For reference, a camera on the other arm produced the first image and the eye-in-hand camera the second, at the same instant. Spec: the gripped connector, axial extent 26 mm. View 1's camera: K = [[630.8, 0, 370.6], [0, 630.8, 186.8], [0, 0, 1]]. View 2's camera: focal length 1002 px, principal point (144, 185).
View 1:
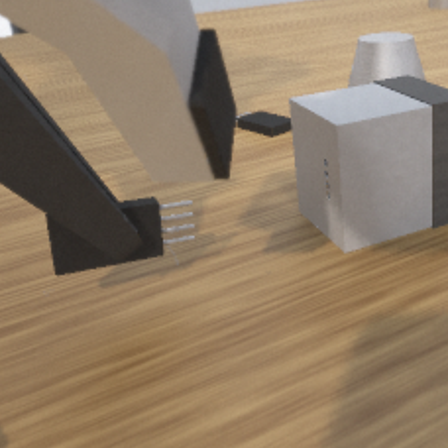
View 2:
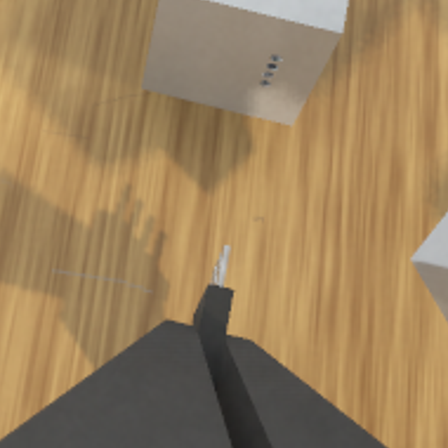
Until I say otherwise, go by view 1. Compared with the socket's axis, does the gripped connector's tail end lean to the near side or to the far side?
near side

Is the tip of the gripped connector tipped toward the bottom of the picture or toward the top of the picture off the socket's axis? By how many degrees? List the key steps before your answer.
Tip at (193, 220)
20 mm back along its center line: (83, 238)
If it were straight, that would be at (85, 247)
The difference has a component of 8.5 px toward the top of the picture
At about 5.42 px/mm, that's 8.5 / 5.42 = 1.6 mm
Its tail end leans asin(1.6 / 20) = 5° that way, so its tip points toward the bottom of the picture
=> down, 5°

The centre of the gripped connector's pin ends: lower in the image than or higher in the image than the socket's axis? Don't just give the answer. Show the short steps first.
Tip at (193, 220), socket at (326, 179)
Gap along the axis ≈ 29.1 mm
Pushed straight in, it lands at (325, 187)
Its miss has a component of 7.5 px toward the bottom of the picture
Scale that way ≈ 4.6 px/mm
Offset = 7.5 / 4.6 = 1.6 mm
=> lower

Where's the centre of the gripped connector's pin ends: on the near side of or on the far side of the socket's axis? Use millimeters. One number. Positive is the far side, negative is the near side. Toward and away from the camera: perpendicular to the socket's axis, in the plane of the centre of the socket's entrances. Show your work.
View 1: tip at (193, 220), socket at (326, 179)
View 2: tip at (222, 257), socket at (270, 71)
Let g be the gap along the axis, d the offset away from view 1's camera, and s the offset downward in view 1
s ≈ 1.6 mm
In view 1 it looks 27.7 mm out along the axis: 0.93 g + 0.38 d = 27.7
In view 2 it looks -1.5 mm across the axis (right is positive): -0.95 d + 0.31 s = -1.5
Solving: g = 28.9 mm, d = 2.1 mm
=> +2.1

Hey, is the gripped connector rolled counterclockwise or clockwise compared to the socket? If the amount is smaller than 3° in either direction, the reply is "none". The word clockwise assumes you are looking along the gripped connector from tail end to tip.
none
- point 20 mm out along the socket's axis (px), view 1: (237, 201)
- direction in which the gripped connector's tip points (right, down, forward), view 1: [0.87, -0.15, 0.47]
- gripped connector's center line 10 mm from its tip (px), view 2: (208, 325)
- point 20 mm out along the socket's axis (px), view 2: (245, 194)
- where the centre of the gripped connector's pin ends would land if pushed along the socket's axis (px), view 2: (259, 76)

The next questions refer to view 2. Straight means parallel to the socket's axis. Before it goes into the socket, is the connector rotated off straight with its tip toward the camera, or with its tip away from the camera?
It's rotated with its tip away from the camera.

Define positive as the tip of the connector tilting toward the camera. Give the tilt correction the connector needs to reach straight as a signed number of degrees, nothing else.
5
